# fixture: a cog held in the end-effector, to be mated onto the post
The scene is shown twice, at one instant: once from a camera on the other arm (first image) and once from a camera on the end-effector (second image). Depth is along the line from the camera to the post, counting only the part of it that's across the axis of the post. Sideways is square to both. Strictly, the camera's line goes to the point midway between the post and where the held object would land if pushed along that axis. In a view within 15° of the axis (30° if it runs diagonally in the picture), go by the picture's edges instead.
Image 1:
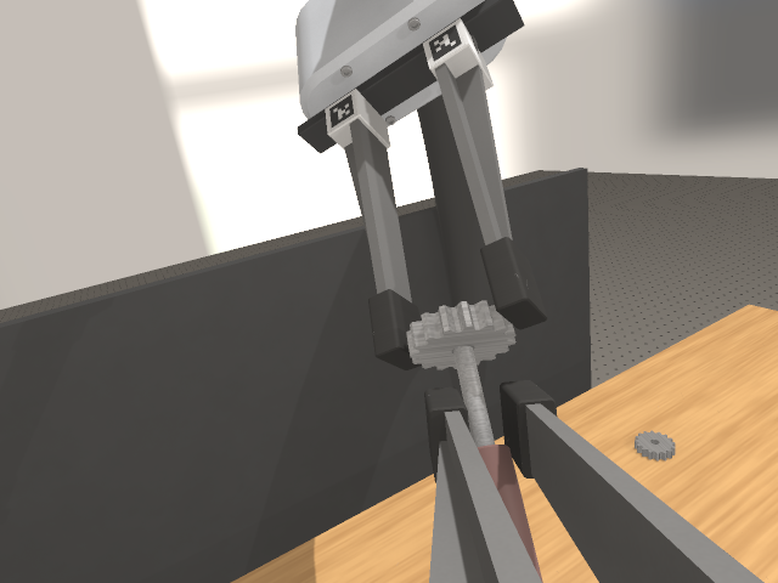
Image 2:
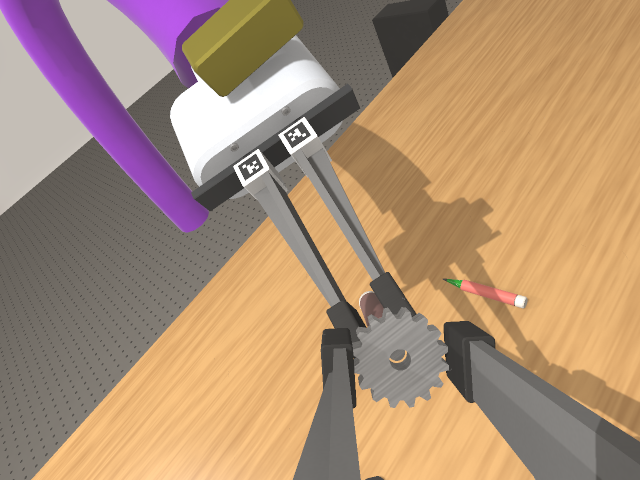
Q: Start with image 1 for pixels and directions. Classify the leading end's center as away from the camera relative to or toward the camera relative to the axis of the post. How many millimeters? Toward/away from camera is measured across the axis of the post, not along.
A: 0.0 mm
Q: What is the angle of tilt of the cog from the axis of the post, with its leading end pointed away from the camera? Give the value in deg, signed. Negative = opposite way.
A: 0
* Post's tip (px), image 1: (463, 350)
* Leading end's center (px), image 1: (463, 349)
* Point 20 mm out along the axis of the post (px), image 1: (450, 294)
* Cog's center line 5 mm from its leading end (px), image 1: (459, 335)
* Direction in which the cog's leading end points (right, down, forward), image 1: [0.13, 0.86, -0.50]
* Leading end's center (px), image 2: (396, 352)
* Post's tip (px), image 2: (396, 352)
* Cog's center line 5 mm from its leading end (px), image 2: (398, 357)
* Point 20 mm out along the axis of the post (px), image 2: (406, 371)
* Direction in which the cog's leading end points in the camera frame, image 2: [0.04, -0.01, 1.00]
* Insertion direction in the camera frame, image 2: [0.04, -0.01, 1.00]
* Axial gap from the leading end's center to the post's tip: 0.2 mm
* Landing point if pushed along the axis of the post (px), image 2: (396, 352)
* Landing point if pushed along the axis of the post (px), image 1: (463, 350)
